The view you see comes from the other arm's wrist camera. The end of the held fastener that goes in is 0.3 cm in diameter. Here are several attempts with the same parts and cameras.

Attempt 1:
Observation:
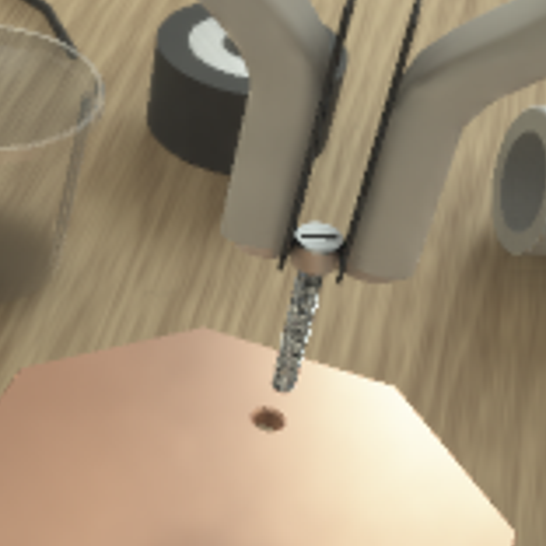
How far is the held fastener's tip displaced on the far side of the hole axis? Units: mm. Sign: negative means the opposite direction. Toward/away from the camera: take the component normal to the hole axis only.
-6.0
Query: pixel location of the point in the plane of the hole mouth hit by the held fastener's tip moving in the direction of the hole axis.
[264, 451]

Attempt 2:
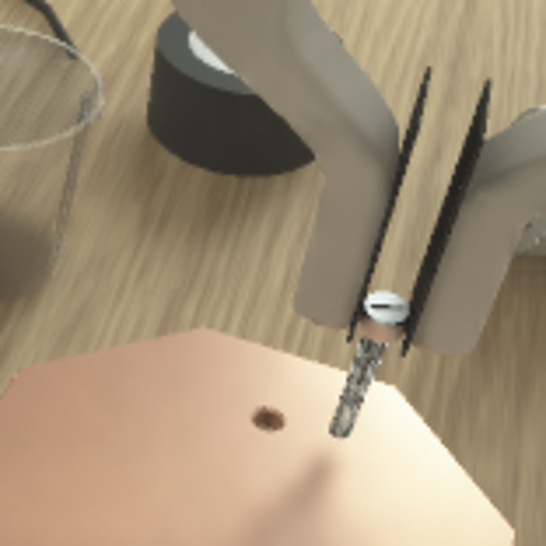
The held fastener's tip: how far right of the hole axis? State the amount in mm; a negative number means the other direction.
9.2
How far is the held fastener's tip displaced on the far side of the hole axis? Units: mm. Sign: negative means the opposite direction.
-0.5
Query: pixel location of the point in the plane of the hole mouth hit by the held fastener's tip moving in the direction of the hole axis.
[336, 441]

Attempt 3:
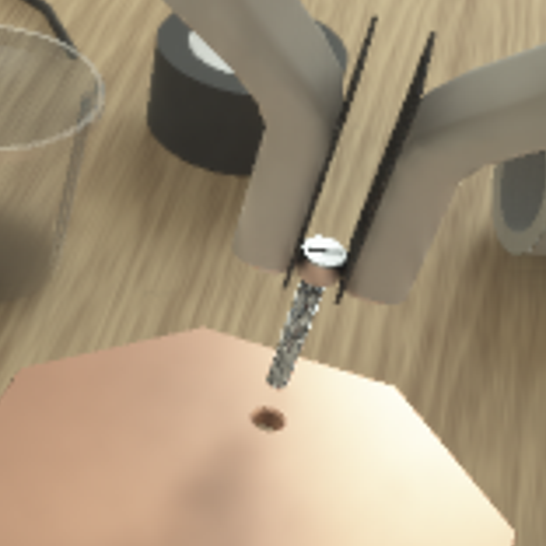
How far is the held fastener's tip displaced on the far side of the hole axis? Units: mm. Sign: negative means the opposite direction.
2.7
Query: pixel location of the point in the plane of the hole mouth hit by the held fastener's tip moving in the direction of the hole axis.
[270, 405]

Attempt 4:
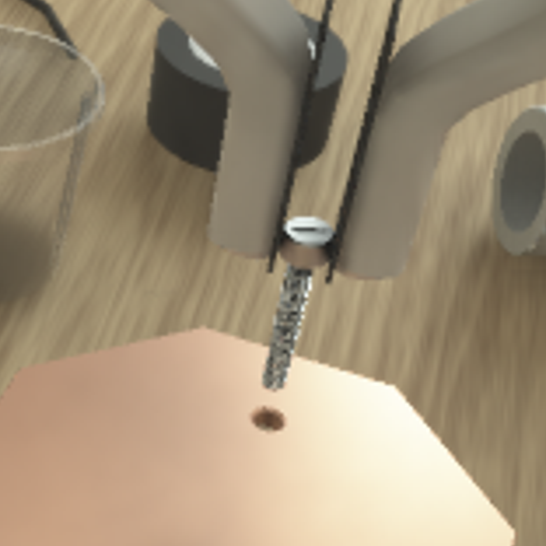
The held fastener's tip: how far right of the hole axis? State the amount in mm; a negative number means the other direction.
-0.5
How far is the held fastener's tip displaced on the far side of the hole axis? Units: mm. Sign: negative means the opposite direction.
-6.9
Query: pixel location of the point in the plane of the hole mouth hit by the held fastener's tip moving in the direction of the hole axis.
[254, 453]

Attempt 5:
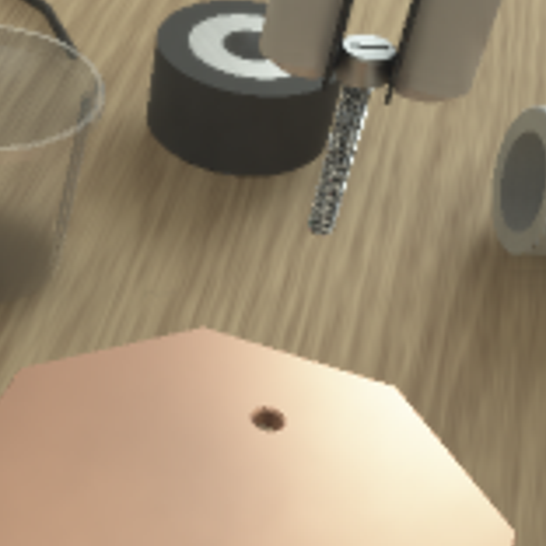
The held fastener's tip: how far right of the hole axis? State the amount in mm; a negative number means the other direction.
0.0
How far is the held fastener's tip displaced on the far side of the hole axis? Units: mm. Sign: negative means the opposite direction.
0.0
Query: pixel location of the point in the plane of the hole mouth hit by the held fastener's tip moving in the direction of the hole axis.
[268, 419]
